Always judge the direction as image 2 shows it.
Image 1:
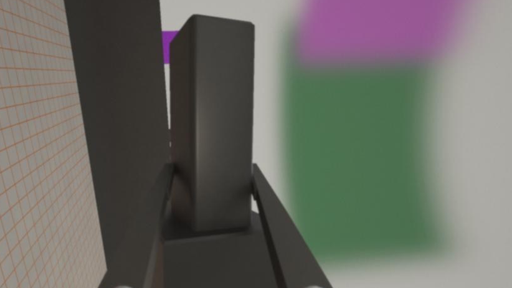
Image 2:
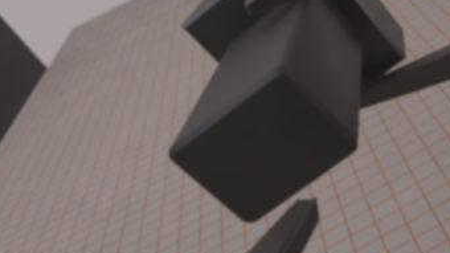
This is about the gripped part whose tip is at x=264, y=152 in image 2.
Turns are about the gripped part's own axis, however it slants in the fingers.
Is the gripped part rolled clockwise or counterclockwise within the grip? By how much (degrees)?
counterclockwise, 20 degrees

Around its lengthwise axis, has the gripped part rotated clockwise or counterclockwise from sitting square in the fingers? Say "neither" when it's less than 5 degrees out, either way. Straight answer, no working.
counterclockwise
